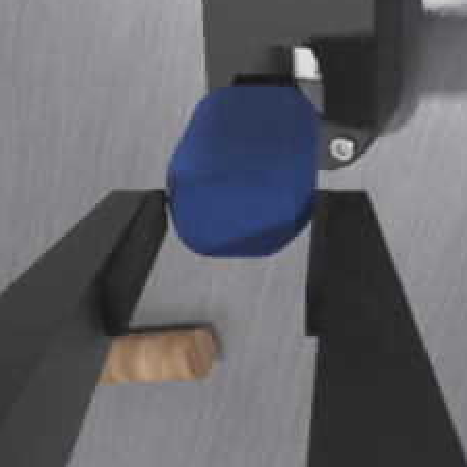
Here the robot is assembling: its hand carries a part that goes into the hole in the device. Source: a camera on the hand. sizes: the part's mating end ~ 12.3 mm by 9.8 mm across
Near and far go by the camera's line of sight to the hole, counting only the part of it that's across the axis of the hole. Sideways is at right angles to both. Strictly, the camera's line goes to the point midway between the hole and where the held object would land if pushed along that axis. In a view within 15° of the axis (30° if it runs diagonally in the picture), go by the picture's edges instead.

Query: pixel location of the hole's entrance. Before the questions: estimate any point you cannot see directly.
x=285, y=77

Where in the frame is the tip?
x=265, y=102

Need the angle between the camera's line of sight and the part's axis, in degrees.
22 degrees

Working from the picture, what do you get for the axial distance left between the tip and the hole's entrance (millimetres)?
7.4 mm

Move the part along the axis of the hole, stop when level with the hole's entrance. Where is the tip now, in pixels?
x=285, y=85

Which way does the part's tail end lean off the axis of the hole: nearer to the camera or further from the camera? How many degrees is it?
Nearer, 16 degrees

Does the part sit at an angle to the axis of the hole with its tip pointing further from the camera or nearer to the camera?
Further

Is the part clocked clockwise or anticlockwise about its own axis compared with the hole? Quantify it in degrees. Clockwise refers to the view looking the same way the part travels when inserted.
0 degrees

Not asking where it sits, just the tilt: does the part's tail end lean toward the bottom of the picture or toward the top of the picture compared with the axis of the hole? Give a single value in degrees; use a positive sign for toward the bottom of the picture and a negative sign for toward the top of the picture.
+12

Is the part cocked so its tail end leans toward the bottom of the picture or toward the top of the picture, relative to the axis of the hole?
Down

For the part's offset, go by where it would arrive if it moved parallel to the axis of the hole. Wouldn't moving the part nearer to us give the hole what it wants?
Yes

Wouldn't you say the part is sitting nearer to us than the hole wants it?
No
